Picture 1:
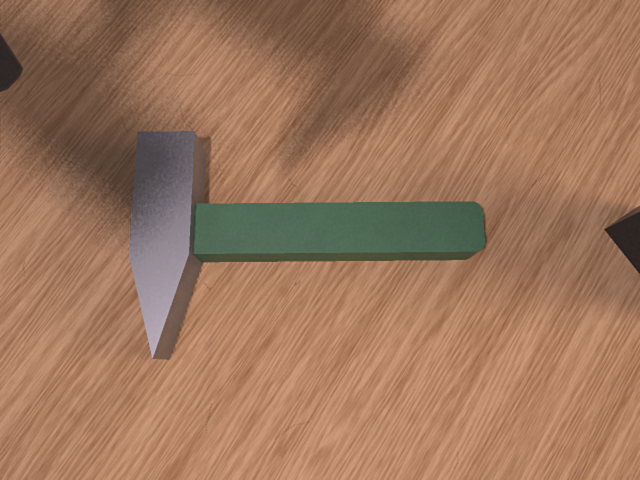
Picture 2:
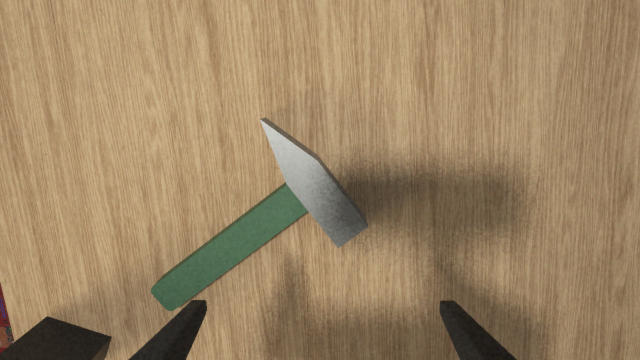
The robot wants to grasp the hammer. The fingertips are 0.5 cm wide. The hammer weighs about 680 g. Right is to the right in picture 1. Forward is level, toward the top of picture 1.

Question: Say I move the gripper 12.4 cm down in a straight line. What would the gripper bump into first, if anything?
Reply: Nothing
